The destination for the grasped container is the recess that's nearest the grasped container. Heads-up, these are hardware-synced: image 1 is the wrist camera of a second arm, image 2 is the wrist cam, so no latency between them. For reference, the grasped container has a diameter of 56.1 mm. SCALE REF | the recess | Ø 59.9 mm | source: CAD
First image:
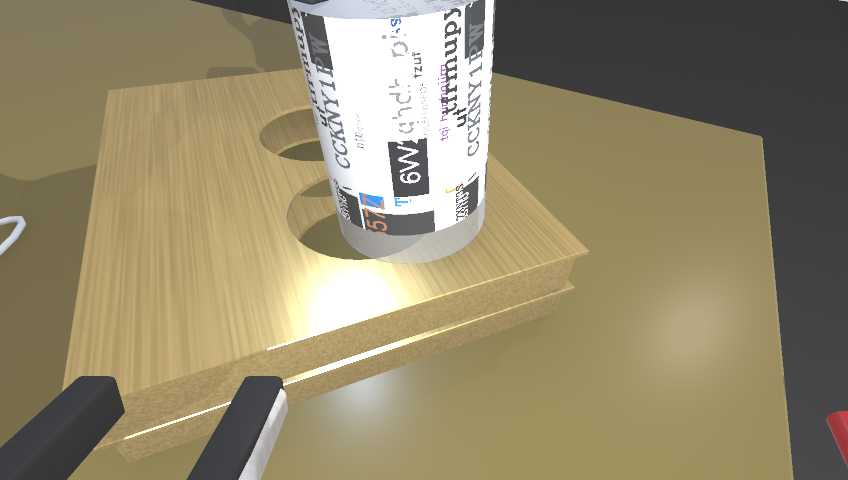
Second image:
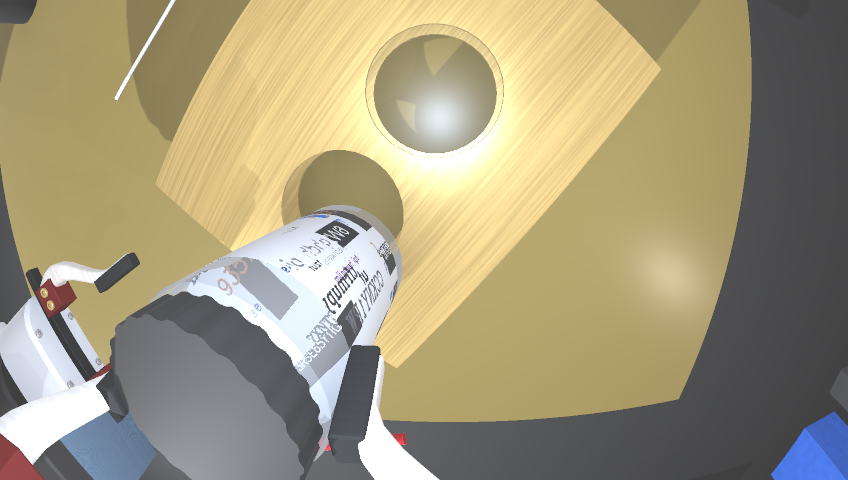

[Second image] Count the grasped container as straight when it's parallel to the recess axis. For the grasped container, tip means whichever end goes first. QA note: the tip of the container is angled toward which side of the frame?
Right
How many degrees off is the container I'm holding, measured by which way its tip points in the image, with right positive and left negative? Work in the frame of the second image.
4°
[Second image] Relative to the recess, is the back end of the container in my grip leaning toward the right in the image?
No
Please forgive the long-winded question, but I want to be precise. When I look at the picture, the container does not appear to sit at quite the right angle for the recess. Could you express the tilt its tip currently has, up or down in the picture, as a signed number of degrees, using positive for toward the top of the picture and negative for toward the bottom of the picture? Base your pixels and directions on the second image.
-4°
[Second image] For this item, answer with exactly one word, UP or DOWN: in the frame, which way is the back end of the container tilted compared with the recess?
UP
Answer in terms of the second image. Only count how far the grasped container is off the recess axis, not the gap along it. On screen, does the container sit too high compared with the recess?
No
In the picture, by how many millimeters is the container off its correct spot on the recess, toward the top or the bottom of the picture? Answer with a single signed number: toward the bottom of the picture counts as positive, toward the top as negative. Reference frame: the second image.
+22.5 mm
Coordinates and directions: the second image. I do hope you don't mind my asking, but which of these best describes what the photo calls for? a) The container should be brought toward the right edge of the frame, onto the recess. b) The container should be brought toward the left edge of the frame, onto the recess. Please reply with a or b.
b
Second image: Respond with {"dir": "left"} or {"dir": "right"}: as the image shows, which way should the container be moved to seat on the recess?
{"dir": "left"}
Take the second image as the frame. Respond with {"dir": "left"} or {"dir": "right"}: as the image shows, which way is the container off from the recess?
{"dir": "right"}
